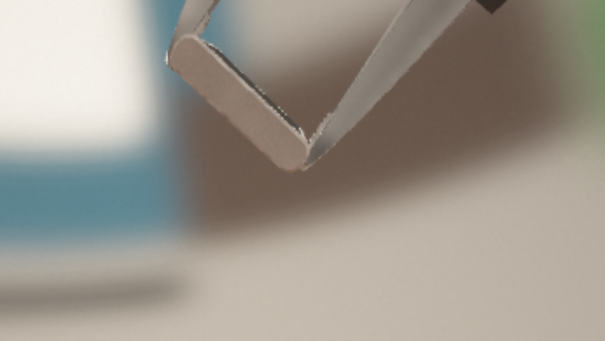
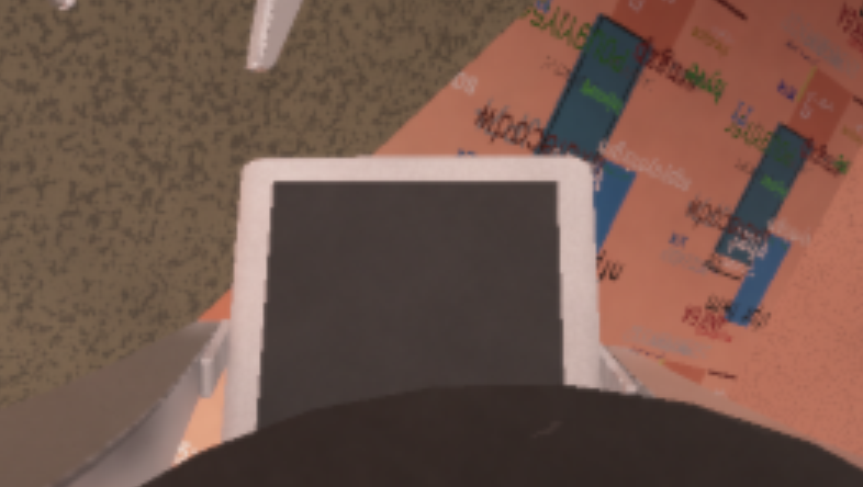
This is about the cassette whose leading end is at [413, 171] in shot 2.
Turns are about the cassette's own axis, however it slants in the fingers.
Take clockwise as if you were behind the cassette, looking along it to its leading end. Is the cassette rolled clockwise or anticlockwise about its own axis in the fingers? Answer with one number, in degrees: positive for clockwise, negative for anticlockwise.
-5
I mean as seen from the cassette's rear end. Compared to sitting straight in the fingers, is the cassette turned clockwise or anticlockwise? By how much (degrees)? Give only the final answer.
Anticlockwise, 5°
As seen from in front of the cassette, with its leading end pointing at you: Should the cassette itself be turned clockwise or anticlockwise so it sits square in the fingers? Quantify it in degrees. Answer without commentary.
Anticlockwise, 5°
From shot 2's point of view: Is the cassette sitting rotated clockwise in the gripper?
No
